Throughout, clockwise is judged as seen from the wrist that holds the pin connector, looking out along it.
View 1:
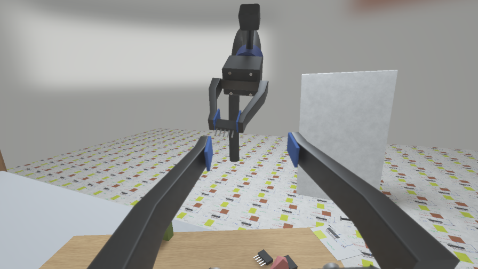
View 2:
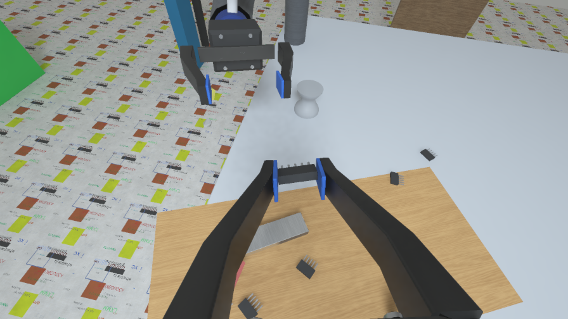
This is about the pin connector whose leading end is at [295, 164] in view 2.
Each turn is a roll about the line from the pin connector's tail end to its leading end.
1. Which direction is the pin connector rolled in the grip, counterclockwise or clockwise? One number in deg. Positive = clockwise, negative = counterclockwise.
-5
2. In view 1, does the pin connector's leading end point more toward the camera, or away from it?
toward
